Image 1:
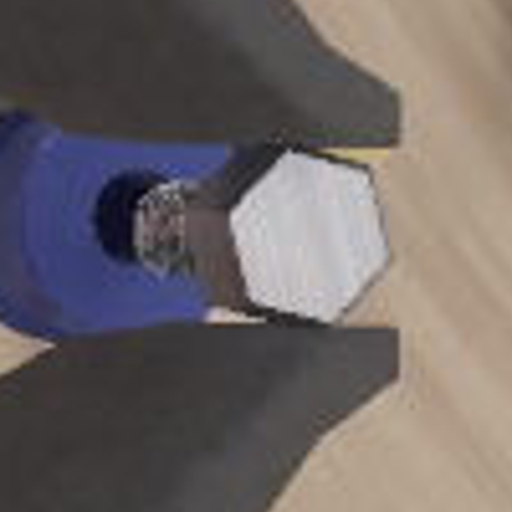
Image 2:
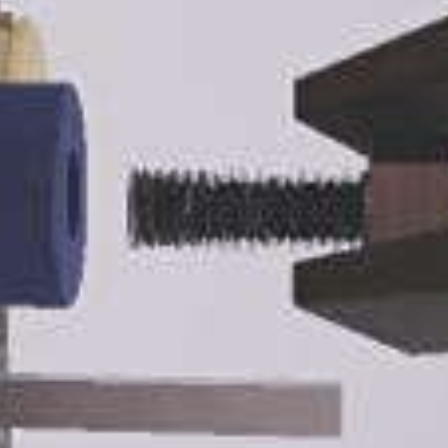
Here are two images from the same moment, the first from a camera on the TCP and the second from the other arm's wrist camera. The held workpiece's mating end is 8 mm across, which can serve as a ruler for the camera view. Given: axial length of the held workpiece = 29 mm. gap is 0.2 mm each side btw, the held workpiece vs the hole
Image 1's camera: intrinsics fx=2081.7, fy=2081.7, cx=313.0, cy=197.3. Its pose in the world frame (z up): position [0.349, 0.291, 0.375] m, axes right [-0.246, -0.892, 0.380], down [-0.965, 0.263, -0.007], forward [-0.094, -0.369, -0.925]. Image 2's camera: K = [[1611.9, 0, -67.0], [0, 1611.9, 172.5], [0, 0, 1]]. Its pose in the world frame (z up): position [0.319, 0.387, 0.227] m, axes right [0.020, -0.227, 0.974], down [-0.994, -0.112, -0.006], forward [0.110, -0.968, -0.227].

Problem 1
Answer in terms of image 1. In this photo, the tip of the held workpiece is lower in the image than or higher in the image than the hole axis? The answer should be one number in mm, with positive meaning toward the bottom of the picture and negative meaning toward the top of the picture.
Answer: 0.8
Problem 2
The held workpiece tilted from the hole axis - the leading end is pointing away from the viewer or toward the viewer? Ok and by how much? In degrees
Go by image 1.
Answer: toward, 1°
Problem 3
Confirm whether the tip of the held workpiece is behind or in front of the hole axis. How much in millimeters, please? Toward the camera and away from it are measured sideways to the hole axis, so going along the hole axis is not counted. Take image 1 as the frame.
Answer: behind, 1.4 mm
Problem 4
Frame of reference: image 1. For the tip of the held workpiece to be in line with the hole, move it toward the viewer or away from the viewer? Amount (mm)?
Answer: toward, 1.4 mm
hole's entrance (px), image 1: (140, 218)
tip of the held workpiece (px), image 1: (175, 228)
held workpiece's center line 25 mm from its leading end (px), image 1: (288, 235)
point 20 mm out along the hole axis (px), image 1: (220, 220)
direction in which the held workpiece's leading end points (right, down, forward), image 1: [-0.39, -0.01, 0.92]
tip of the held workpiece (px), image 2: (131, 208)
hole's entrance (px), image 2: (73, 195)
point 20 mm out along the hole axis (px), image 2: (294, 195)
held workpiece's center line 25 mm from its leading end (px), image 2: (412, 212)
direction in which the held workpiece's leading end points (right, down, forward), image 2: [-0.97, -0.01, 0.22]
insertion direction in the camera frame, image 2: [-0.97, 0.00, 0.23]
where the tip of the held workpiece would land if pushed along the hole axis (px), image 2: (74, 208)
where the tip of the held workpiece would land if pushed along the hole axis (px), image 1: (155, 228)
